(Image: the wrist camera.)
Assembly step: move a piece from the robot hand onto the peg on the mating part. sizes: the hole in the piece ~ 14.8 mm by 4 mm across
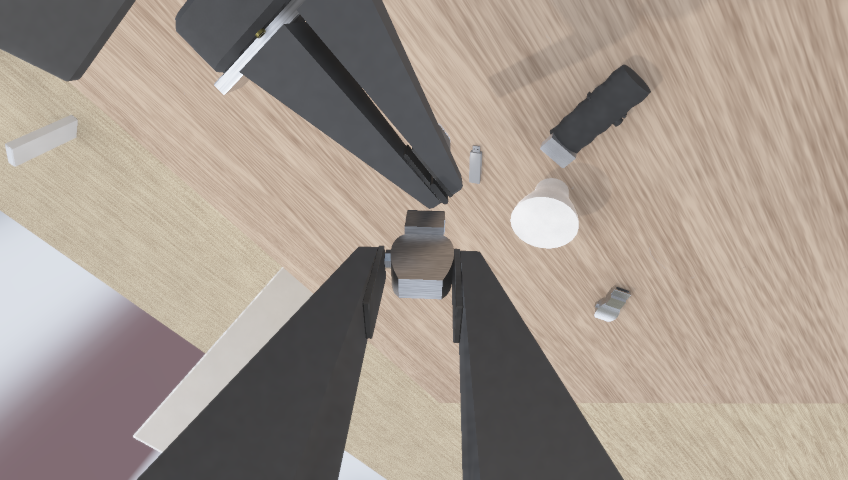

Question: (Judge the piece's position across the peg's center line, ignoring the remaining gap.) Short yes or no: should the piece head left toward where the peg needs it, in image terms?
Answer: No
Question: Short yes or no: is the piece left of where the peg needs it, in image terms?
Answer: Yes
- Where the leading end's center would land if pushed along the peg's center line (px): (427, 201)
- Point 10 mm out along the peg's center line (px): (439, 202)
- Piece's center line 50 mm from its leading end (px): (421, 276)
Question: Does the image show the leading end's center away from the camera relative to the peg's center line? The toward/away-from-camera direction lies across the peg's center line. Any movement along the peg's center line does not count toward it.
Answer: Yes
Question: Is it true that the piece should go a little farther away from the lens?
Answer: No
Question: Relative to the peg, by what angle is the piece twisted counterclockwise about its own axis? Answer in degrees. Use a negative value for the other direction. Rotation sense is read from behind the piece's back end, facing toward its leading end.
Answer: 51
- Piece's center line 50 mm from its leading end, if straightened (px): (420, 277)
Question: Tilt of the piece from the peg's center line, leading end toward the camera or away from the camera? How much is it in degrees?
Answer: 0°
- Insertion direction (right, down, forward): [0.04, -0.52, 0.85]
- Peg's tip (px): (439, 194)
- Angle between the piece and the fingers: 1°
